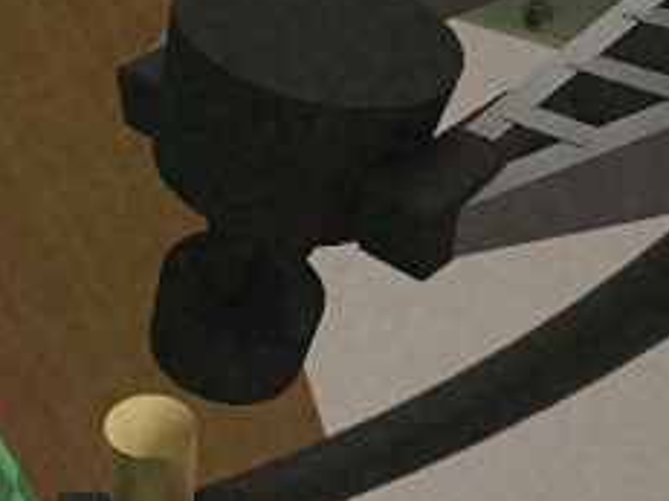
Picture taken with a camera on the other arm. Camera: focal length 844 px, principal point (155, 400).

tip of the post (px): (150, 425)
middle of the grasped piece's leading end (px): (225, 345)
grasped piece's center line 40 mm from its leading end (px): (313, 42)
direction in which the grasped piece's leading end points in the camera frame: [-0.13, 0.63, 0.77]
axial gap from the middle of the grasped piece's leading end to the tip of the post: 1.10 cm
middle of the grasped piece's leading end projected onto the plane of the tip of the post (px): (221, 410)

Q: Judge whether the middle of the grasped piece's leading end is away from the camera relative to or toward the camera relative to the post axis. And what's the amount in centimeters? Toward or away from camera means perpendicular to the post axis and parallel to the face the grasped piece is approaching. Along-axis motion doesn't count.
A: away, 0.32 cm

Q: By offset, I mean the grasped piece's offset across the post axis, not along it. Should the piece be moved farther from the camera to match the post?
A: No

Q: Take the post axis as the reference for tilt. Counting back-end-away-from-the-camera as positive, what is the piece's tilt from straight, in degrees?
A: -9 degrees

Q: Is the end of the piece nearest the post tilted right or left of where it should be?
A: left
